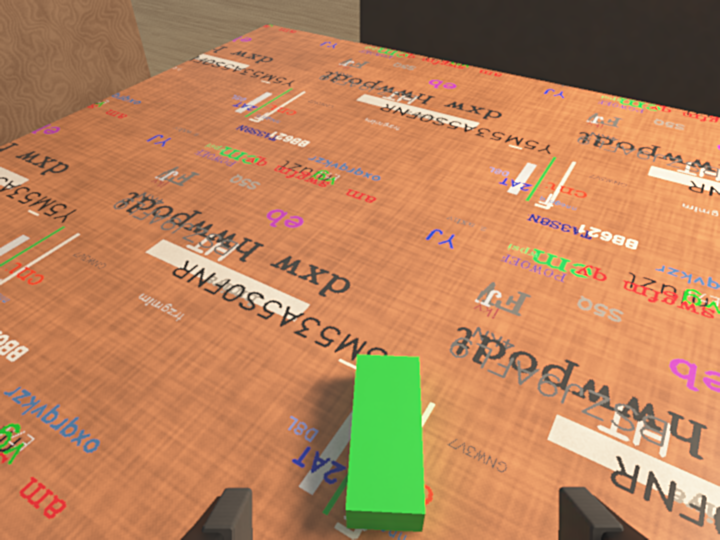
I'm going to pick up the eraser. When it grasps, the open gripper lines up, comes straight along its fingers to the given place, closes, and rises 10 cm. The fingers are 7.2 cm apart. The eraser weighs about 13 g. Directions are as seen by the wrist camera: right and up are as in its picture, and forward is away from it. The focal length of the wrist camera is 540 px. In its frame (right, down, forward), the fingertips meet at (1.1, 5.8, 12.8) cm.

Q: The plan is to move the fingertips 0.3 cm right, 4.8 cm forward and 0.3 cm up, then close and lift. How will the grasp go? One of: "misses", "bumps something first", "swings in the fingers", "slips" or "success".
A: success
